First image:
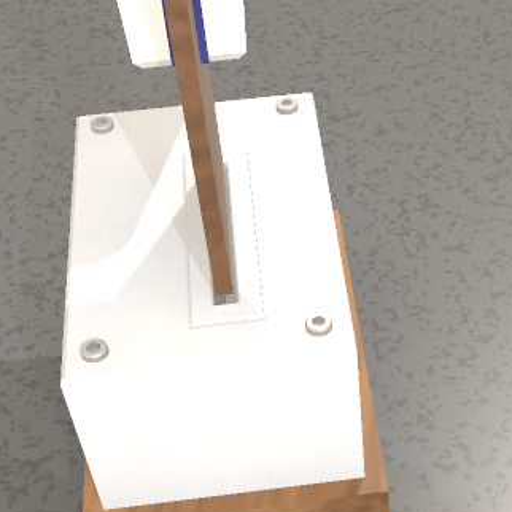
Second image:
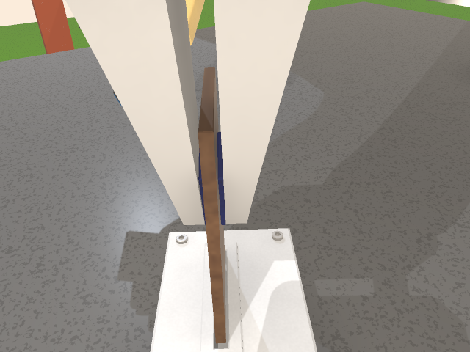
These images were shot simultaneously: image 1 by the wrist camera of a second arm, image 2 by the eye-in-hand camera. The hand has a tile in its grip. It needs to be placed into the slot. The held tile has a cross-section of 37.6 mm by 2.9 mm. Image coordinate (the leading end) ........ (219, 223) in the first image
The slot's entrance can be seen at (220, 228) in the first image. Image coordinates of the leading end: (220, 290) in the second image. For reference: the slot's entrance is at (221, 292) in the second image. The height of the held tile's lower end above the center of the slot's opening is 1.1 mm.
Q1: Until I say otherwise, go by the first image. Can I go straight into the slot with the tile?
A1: Yes. It's lined up and straight, so guide it straight in.
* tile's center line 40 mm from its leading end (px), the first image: (185, 12)
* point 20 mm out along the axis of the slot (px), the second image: (218, 247)
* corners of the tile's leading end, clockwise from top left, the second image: (216, 248), (224, 248), (226, 343), (215, 343)
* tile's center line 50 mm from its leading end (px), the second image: (212, 155)
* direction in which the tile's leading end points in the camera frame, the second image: [0.02, 0.83, 0.55]
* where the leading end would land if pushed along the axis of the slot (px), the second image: (220, 292)
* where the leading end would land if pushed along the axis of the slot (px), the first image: (220, 228)
